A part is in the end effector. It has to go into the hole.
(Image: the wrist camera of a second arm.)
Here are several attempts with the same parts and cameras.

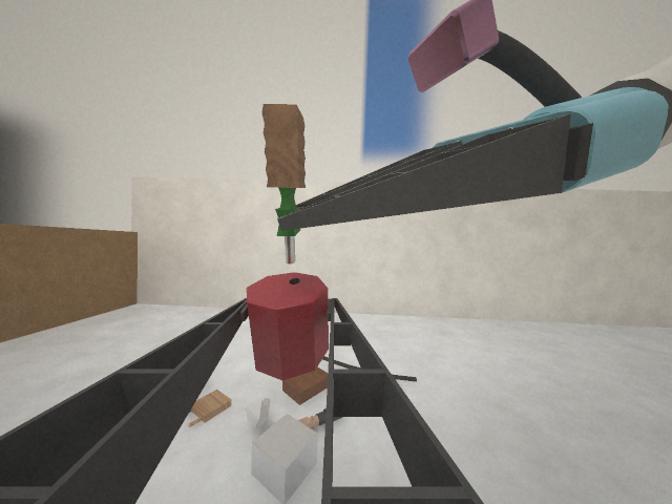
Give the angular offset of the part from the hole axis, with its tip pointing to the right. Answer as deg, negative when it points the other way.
-1

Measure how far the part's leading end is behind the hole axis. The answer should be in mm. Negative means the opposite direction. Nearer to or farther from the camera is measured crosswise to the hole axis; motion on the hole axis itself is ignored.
-0.5

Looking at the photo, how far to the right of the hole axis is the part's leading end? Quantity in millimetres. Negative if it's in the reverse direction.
-1.6
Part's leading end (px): (290, 261)
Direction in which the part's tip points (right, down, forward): [-0.02, 0.96, 0.28]

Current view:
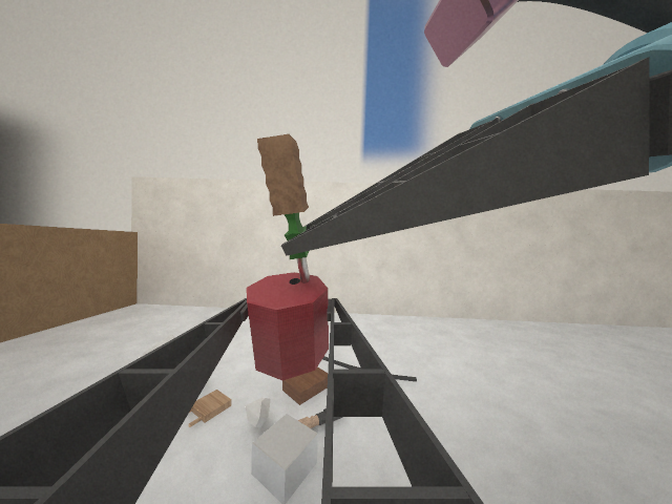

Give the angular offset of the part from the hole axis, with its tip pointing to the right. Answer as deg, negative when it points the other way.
8

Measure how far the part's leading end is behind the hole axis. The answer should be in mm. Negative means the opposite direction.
-1.2

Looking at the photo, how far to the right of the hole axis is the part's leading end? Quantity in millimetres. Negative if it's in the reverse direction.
6.0
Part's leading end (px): (305, 280)
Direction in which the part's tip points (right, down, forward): [0.13, 0.94, 0.30]

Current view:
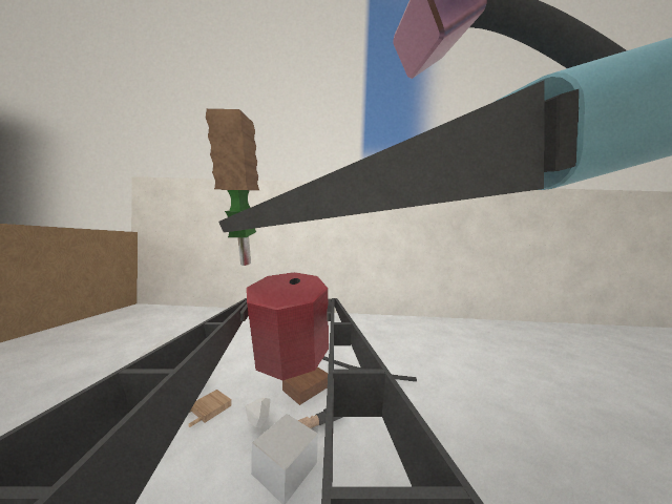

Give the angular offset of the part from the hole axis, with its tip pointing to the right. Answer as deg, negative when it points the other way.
-1

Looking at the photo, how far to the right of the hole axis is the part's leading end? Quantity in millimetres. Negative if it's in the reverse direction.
-24.7
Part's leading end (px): (245, 263)
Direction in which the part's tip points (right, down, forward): [-0.02, 0.97, 0.26]

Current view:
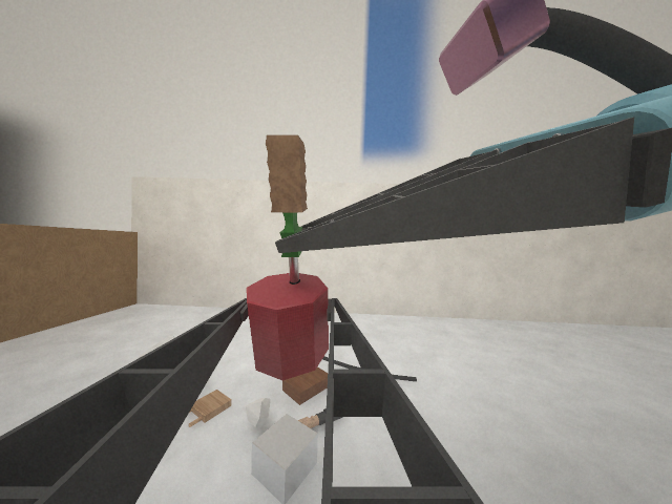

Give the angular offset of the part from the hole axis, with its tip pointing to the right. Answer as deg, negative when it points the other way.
0

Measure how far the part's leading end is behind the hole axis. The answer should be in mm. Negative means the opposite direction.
0.4

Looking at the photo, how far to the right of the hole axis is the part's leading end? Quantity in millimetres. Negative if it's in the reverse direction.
0.0
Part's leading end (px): (294, 280)
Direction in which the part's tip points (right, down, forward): [0.00, 0.96, 0.28]

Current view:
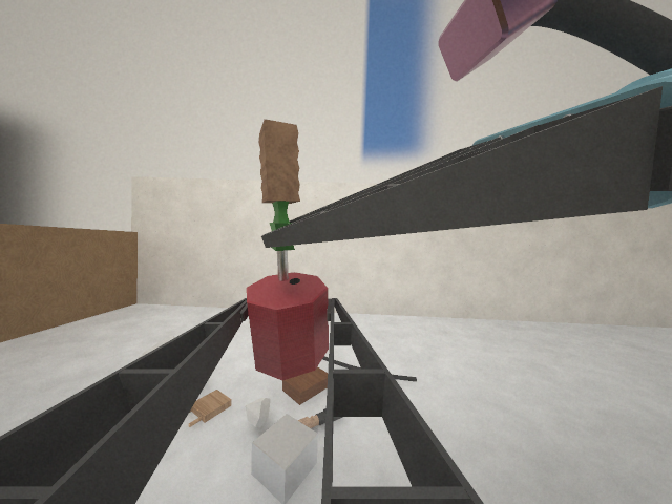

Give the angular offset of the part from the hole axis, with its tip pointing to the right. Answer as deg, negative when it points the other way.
-2

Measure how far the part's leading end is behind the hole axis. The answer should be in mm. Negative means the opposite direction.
-8.3

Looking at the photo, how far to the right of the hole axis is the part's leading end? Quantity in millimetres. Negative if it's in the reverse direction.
-5.9
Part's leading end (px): (283, 279)
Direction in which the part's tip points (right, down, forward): [0.00, 0.99, 0.15]

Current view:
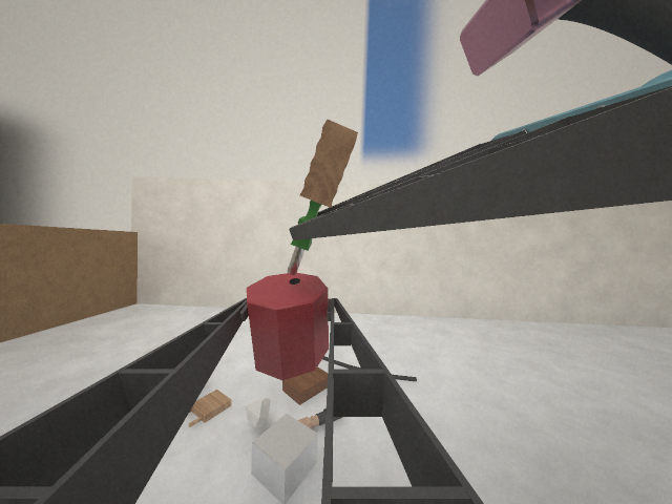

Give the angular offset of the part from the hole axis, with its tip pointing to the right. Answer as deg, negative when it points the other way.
-21

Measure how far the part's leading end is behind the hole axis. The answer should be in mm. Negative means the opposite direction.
-6.0

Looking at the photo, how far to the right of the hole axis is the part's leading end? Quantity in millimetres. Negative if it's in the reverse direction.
-1.4
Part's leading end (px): (291, 272)
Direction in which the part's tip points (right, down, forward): [-0.36, 0.91, 0.22]

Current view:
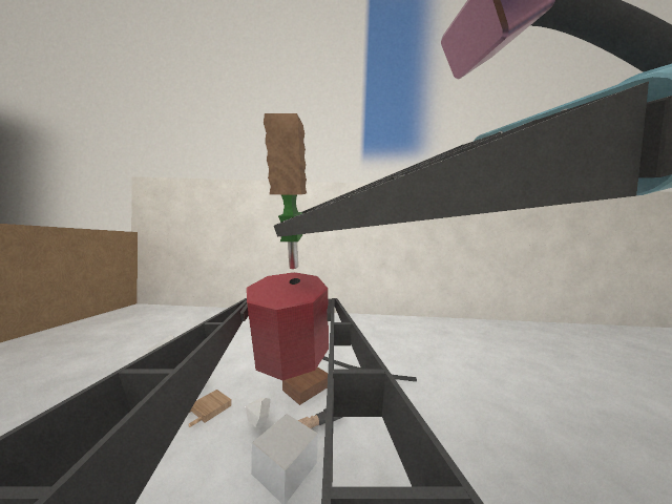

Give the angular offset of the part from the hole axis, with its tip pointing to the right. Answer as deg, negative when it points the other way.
0

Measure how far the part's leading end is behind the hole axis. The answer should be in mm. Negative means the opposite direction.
0.0

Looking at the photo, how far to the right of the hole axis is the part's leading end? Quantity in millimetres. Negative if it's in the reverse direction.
0.0
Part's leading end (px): (293, 266)
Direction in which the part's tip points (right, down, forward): [0.00, 0.96, 0.28]

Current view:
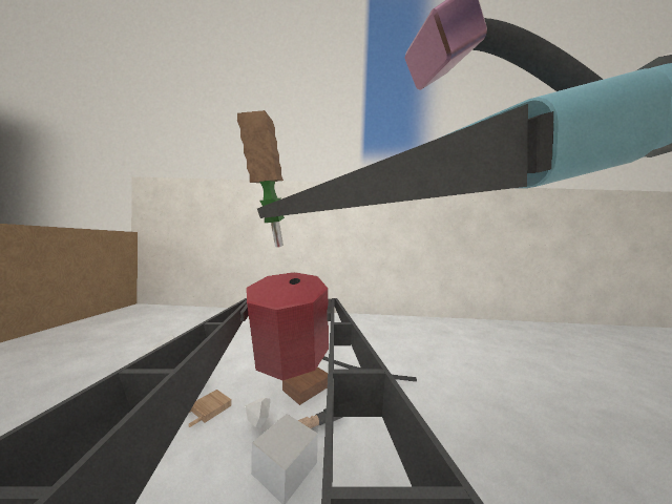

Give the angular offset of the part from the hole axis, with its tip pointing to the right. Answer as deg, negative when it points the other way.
6

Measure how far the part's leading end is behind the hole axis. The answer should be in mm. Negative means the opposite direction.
21.9

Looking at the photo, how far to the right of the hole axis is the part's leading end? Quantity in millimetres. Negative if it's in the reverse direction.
-7.5
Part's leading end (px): (279, 245)
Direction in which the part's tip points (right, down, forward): [0.10, 0.95, 0.28]
